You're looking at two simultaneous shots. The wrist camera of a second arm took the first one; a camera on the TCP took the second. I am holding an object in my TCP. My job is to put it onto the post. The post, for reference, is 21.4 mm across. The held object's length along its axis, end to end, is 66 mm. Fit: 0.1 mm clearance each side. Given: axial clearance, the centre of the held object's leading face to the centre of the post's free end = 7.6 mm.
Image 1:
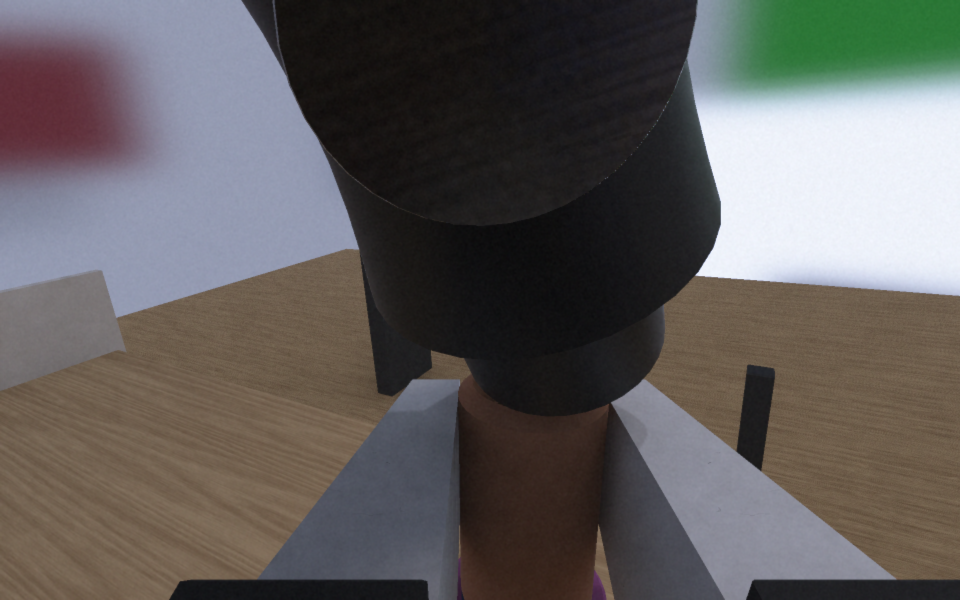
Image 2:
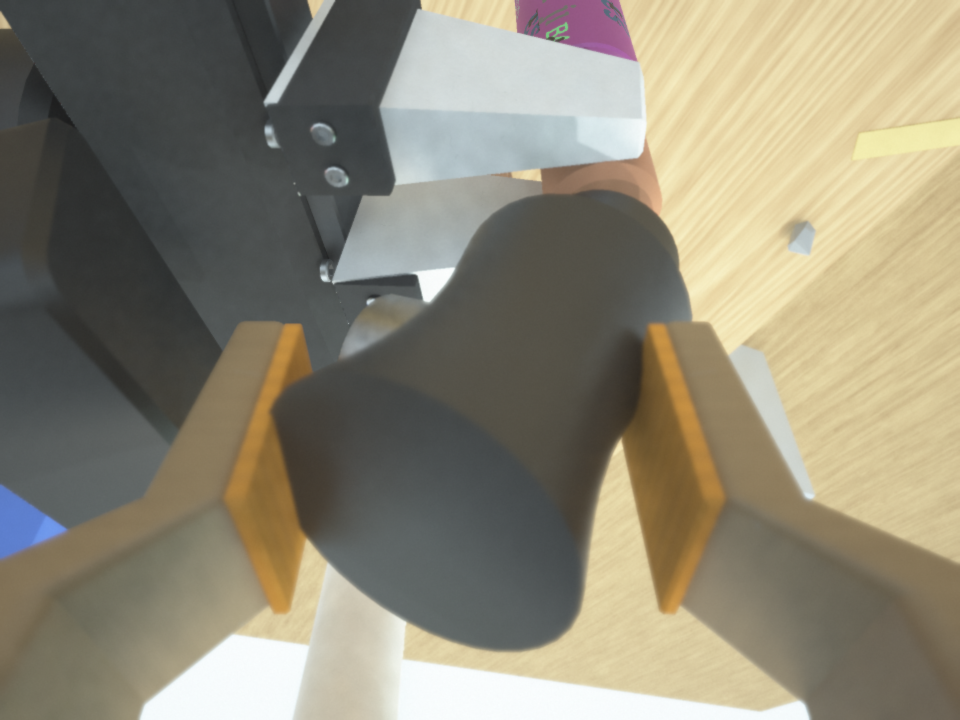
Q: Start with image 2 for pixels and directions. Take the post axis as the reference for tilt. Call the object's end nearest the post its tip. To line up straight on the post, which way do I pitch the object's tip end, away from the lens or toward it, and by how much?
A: Toward the lens, 23°

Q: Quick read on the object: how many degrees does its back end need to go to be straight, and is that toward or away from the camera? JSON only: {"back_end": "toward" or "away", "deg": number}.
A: {"back_end": "away", "deg": 23}

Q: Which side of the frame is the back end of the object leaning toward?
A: Left

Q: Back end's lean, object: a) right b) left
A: b

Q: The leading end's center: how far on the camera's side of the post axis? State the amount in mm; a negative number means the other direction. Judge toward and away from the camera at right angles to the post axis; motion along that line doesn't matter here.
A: -3

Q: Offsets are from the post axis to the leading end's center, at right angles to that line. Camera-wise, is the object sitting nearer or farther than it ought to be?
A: farther
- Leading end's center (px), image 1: (560, 331)
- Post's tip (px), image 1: (532, 379)
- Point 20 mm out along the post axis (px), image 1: (537, 240)
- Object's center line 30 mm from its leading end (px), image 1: (503, 129)
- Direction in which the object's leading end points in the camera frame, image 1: [0.29, 0.69, 0.66]
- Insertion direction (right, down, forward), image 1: [0.00, 0.95, 0.30]
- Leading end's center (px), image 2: (603, 261)
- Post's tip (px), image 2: (604, 218)
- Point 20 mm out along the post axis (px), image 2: (619, 299)
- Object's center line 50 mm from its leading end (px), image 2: (478, 431)
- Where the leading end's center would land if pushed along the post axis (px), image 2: (598, 232)
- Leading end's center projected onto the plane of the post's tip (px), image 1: (557, 382)

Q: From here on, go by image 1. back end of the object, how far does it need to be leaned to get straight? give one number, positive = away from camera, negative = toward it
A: +28°

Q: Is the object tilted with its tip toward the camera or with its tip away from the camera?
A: It's tilted 28° with its tip away from the camera.
